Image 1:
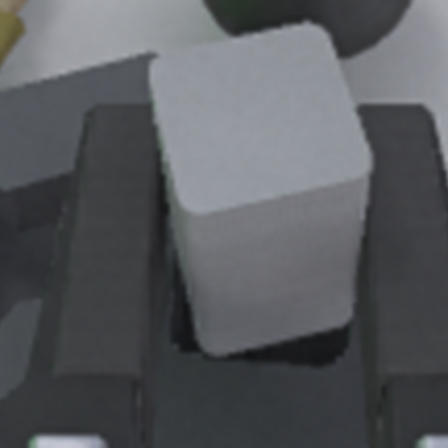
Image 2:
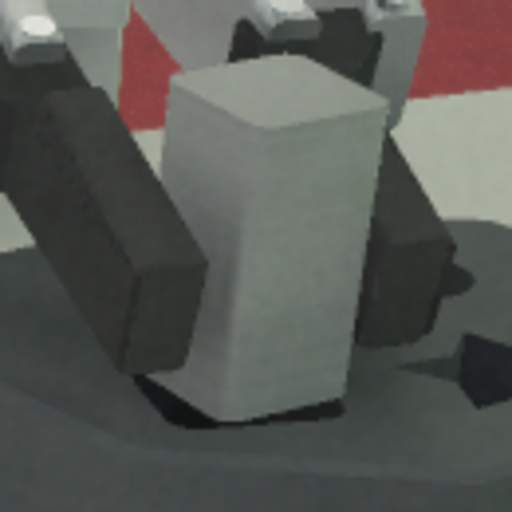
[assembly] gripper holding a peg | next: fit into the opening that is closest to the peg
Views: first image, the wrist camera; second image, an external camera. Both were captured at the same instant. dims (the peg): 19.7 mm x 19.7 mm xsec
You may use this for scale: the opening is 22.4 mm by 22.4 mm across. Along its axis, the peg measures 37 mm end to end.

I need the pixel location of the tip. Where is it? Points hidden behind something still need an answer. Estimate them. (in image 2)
[239, 379]
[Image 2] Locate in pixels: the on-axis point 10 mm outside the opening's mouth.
[242, 314]
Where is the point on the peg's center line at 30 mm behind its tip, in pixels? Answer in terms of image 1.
[257, 149]
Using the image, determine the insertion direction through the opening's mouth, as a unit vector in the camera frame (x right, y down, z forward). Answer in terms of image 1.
[0.00, 0.52, 0.86]
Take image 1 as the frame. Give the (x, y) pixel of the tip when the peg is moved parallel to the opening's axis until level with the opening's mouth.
[261, 273]
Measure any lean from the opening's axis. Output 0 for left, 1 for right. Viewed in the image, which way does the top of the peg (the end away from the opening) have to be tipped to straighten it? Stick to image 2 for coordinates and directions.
0
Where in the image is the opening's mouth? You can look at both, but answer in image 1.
[263, 273]
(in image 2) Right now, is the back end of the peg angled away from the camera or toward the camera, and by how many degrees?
Toward the camera, 4 degrees
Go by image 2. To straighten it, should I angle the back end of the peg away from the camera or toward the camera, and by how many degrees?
Away from the camera, 4 degrees
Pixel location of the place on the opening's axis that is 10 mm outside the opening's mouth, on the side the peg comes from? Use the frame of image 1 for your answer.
[264, 245]
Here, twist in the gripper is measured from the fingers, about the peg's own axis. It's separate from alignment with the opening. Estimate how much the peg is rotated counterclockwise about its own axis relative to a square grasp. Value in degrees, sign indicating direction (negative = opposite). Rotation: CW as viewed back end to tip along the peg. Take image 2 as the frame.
14
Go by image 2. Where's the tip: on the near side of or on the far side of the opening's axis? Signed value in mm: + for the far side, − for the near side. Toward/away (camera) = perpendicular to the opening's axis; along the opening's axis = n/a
0.1
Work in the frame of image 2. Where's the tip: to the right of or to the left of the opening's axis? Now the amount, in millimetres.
right, 0.3 mm
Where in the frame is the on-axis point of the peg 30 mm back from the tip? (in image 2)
[270, 148]
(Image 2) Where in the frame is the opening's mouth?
[236, 391]
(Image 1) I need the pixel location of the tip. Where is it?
[261, 269]
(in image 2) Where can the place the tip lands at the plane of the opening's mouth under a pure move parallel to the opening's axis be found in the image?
[238, 391]
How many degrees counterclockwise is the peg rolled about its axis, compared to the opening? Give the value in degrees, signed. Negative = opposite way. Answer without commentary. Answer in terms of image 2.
19
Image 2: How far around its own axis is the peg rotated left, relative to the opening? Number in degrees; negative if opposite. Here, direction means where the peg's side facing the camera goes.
-19
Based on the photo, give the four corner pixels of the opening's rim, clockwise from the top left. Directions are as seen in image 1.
[188, 186], [355, 201], [345, 368], [165, 351]
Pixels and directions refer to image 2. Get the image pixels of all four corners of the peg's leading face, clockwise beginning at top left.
[129, 364], [254, 335], [352, 394], [223, 425]
